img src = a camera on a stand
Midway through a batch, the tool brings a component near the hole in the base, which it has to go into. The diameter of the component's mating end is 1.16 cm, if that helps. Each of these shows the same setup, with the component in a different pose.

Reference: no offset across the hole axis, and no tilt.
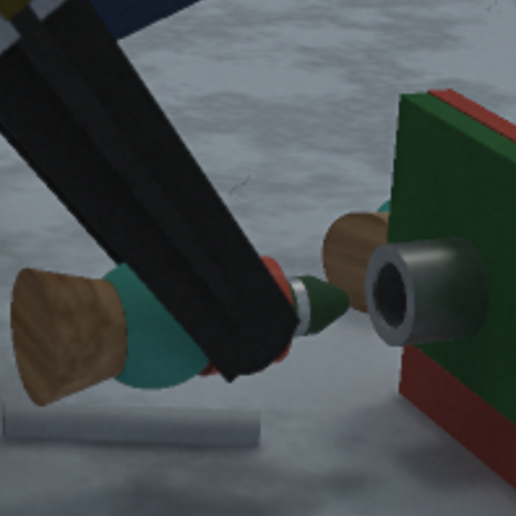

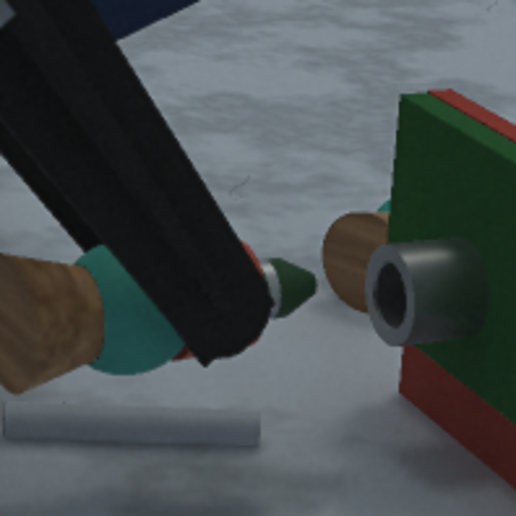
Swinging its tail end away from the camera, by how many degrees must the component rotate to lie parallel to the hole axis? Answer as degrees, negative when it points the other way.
+5

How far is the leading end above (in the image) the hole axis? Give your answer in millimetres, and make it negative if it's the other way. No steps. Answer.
+4

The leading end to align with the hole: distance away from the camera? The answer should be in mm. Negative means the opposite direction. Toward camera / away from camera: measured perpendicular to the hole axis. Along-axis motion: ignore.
-1

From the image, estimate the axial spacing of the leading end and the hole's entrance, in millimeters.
16 mm

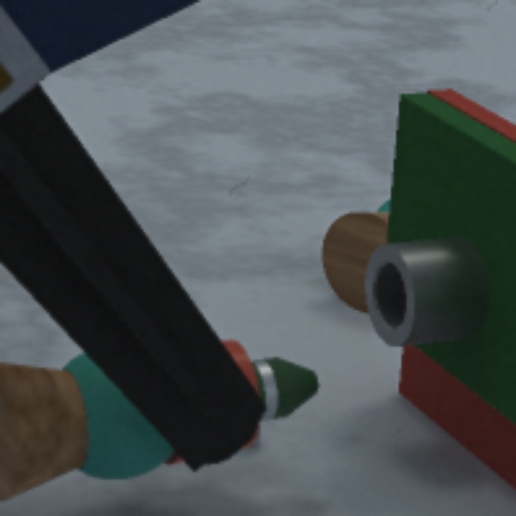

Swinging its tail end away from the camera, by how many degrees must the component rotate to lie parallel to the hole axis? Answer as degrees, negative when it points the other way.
-1

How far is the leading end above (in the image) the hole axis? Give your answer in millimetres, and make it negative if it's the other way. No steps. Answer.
-15

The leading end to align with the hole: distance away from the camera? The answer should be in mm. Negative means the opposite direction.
+4

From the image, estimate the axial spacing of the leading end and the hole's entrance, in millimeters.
21 mm

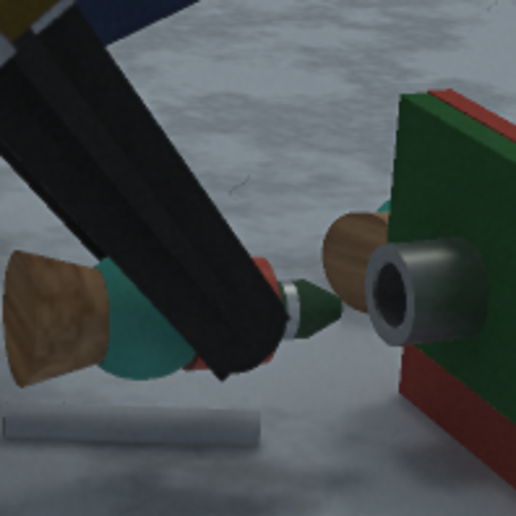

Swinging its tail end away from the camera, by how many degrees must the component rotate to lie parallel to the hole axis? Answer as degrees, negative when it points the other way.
-4

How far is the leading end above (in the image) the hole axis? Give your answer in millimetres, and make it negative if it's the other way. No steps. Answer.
-1

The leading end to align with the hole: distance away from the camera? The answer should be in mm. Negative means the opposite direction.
-2

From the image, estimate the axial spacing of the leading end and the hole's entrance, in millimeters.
11 mm

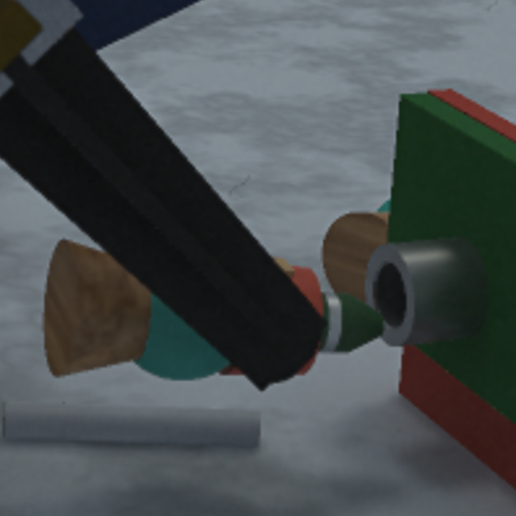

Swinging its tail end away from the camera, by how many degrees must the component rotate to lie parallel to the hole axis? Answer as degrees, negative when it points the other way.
-5

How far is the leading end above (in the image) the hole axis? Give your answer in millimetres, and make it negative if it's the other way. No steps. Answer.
-6

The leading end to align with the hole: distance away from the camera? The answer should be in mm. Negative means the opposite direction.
+5

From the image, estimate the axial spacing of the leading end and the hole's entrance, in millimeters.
5 mm

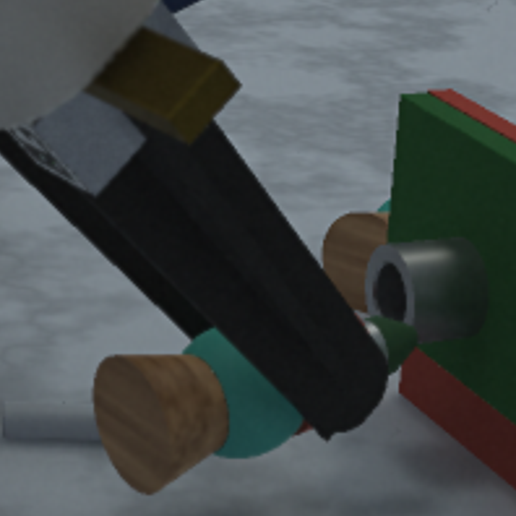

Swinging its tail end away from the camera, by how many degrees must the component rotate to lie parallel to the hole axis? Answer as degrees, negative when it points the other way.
+8

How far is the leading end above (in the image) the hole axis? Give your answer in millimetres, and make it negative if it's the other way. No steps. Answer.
-8

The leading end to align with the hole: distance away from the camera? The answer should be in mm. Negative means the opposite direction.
+10

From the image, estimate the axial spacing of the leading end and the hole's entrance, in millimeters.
2 mm

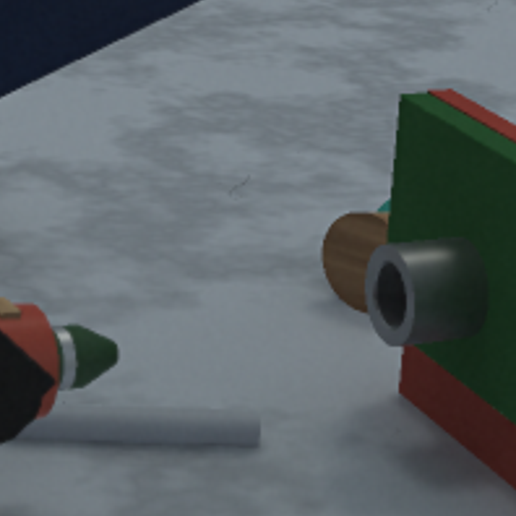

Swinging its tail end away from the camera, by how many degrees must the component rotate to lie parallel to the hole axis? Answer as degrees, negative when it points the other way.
+6

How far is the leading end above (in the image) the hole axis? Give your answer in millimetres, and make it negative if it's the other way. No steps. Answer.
-5

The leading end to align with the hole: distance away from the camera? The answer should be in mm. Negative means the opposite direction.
+3

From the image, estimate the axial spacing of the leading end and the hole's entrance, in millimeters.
60 mm

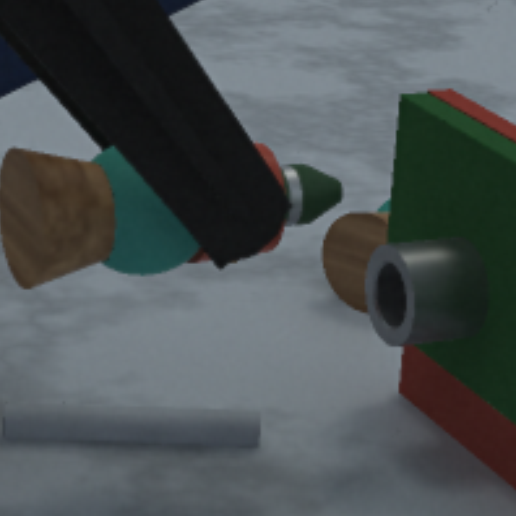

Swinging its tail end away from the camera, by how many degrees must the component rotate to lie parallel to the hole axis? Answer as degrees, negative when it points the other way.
0

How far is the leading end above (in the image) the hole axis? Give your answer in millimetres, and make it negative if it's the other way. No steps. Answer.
+21

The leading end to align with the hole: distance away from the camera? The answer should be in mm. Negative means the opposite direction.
+6

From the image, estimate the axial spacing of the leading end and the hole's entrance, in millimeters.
12 mm
